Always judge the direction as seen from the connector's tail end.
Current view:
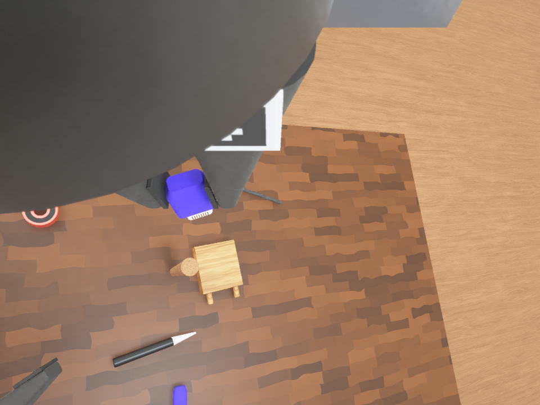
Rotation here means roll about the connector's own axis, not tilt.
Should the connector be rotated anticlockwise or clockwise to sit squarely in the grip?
clockwise

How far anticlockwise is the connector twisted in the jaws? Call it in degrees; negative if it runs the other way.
19
